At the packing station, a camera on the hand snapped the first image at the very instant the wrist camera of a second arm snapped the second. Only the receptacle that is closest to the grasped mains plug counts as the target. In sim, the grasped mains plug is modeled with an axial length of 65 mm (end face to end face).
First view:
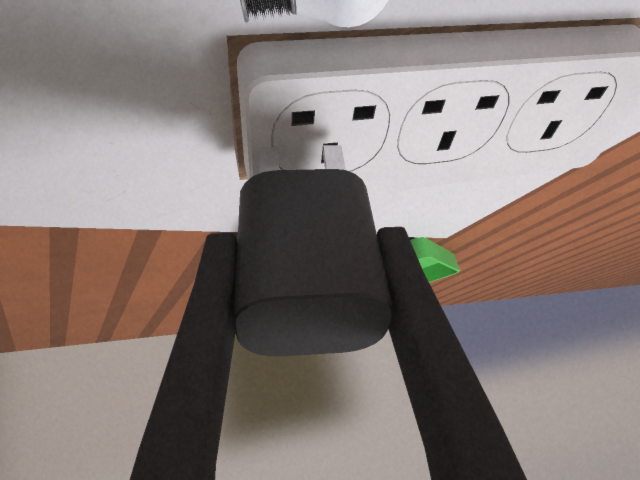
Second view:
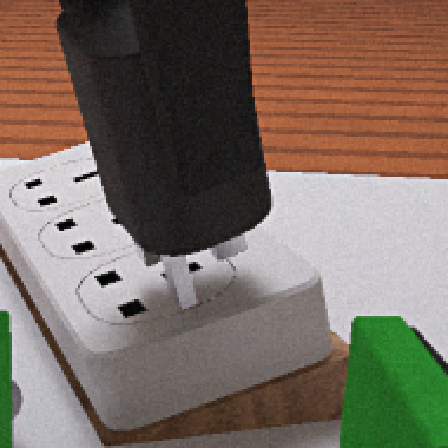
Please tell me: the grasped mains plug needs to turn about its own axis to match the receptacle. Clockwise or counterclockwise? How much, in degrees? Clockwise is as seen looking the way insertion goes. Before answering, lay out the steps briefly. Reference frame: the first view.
Across its tip, its midline runs from (262, 171) to (338, 169)
Matched to the receptacle, that would run from (262, 170) to (338, 170)
So it's rolled about 2° counterclockwise
Final answer: 2° clockwise

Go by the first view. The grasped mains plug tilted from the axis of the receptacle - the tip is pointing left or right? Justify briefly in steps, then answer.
Tip at (300, 170)
50 mm back along its center line: (310, 282)
If it were straight, that would be at (335, 284)
The difference has a component of 22.6 px left
At about 3.33 px/mm, that's 22.6 / 3.33 = 6.8 mm
Its rear end leans asin(6.8 / 50) = 8° that way, so its tip points right
Final answer: Right

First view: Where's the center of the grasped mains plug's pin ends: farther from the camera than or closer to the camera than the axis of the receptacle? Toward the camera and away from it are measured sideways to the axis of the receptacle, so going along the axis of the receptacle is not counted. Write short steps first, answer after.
The first view: tip at (300, 170), receptacle at (331, 137)
The second view: tip at (202, 265), receptacle at (154, 280)
Let g be the gap along the axis, d the offset away from the first view's camera, and s the offset to the right in the first view
s ≈ -14.5 mm
In the first view it looks 6.8 mm out along the axis: 0.68 g + 0.73 d + 0.05 s = 6.8
In the second view it looks 12.2 mm across the axis (right is positive): 0.86 d - 0.51 s = 12.2
Solving: g = 5.1 mm, d = 5.6 mm
Final answer: Farther

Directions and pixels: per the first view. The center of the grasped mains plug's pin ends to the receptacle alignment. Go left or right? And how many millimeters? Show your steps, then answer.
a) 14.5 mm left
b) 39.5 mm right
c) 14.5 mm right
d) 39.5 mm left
Tip at (300, 170), receptacle at (331, 137)
Gap along the axis ≈ 5.1 mm
Pushed straight in, it lands at (298, 161)
Its miss has a component of 39.2 px left
Scale that way ≈ 2.71 px/mm
Offset = 39.2 / 2.71 = 14.5 mm
Final answer: c

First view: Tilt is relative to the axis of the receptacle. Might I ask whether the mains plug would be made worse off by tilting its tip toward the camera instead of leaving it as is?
No

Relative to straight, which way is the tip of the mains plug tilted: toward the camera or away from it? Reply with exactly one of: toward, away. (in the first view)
away
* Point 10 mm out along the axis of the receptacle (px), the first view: (338, 155)
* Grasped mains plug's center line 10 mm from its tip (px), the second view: (194, 231)
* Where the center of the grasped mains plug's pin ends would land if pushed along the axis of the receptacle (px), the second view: (206, 283)
